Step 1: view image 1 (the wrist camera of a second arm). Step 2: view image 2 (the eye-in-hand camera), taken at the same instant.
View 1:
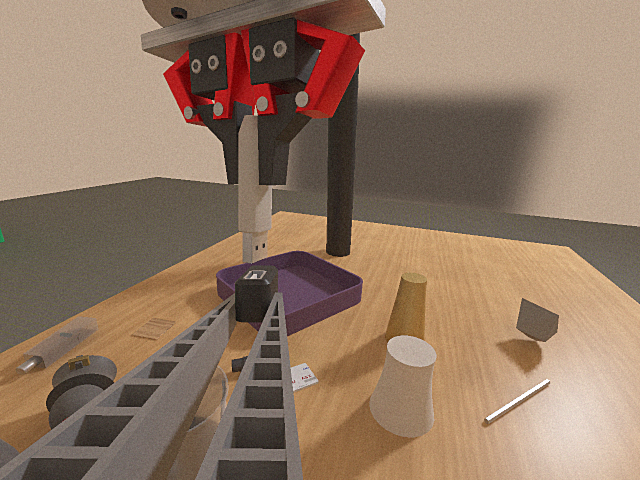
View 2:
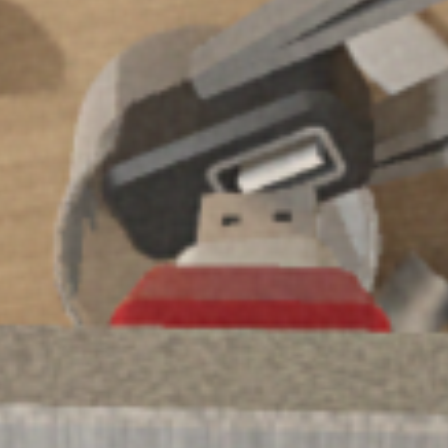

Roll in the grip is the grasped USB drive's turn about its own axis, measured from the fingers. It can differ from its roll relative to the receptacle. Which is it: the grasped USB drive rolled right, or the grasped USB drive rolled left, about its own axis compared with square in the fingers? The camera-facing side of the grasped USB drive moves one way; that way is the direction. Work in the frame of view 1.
Right

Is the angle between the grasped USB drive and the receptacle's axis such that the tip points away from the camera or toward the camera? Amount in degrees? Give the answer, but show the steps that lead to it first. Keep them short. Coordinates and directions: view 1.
If it were straight, the grasped USB drive would be seen about 79° from end-on
It's seen about 76° from end-on
Its tail end leans 79 - 76 = 3° toward the camera, so its tip points away from the camera
Answer: 3° away

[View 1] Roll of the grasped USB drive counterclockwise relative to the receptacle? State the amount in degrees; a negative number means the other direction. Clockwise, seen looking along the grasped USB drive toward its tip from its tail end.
-21

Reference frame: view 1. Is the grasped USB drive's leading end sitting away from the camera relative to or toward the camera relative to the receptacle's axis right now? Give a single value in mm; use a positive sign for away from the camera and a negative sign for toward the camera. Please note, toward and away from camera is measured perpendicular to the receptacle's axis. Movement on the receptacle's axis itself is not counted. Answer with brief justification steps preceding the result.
View 1: tip at (255, 259), receptacle at (255, 274)
View 2: tip at (260, 208), receptacle at (275, 171)
Let g be the gap along the axis, d the offset away from view 1's camera, and s the offset to the right in view 1
s ≈ -0.1 mm
In view 1 it looks 5.9 mm out along the axis: 0.97 g + 0.23 d = 5.9
In view 2 it looks -1.2 mm across the axis (right is positive): -0.74 d - 0.67 s = -1.2
Solving: g = 5.7 mm, d = 1.7 mm
Answer: 1.7

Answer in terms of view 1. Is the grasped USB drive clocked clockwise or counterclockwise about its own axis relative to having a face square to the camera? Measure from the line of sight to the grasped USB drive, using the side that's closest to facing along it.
Clockwise
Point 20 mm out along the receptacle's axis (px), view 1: (255, 224)
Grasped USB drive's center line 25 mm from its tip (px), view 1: (255, 197)
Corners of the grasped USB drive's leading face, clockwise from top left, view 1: (241, 262), (258, 256), (267, 257), (251, 263)
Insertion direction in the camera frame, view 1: [-0.02, 0.99, 0.14]
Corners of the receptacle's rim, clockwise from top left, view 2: (213, 172), (317, 131), (338, 170), (234, 209)
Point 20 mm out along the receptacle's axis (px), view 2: (264, 284)
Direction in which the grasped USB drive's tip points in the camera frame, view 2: [0.06, -0.32, 0.95]
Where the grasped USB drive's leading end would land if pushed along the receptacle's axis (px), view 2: (263, 179)
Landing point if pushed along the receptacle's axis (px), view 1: (255, 273)

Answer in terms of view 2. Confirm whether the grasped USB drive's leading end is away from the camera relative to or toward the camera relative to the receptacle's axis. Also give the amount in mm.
1.2 mm away
